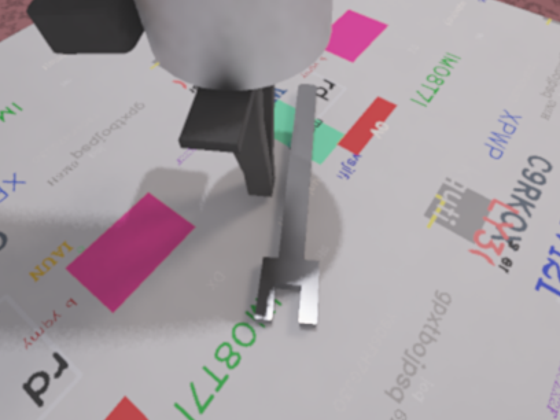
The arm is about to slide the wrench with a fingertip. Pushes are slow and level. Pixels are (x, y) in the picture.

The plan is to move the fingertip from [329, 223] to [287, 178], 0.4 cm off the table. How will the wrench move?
It slides along with almost no turn.
